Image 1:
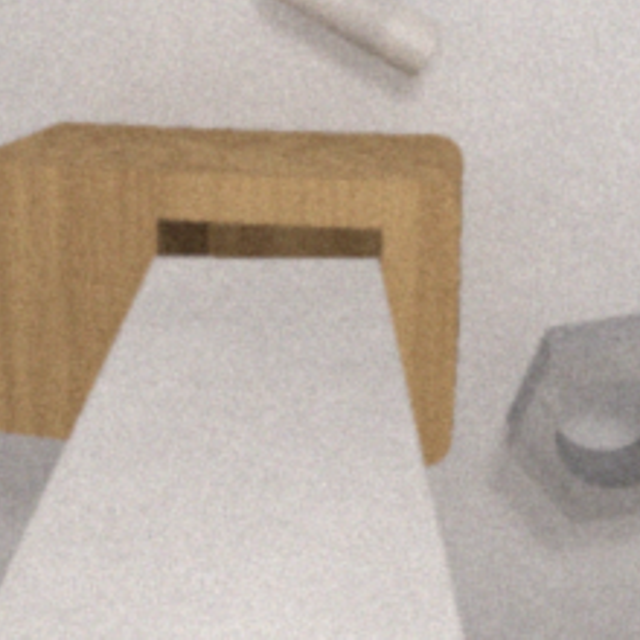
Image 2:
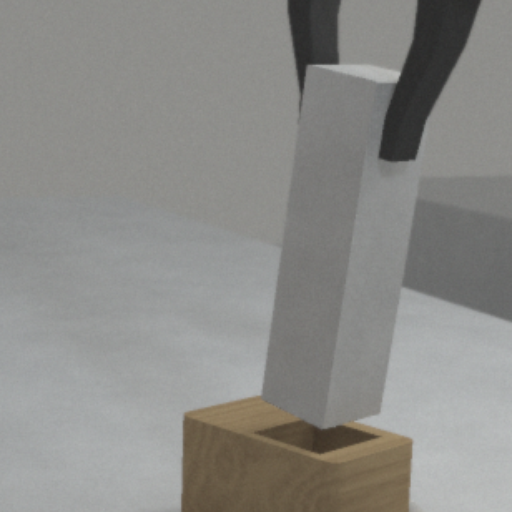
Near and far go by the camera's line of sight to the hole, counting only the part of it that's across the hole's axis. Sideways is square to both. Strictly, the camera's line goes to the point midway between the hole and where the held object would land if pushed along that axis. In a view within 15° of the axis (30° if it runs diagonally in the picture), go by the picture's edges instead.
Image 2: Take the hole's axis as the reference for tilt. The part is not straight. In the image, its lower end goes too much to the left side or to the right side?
left
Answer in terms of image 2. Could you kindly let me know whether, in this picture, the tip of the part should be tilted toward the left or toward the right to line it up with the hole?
The tip should be tilted toward the right.
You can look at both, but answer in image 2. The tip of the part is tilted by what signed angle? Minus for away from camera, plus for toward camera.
-6°
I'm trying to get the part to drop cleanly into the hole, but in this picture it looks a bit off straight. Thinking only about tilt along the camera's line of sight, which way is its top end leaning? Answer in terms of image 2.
Toward the camera
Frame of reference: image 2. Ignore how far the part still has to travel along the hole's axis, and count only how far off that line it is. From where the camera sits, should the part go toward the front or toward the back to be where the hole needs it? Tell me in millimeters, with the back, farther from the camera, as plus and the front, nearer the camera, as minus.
+2.0 mm
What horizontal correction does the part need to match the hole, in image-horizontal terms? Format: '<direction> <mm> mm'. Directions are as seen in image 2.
left 1.0 mm
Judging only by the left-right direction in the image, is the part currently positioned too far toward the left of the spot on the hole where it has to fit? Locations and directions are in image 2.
No
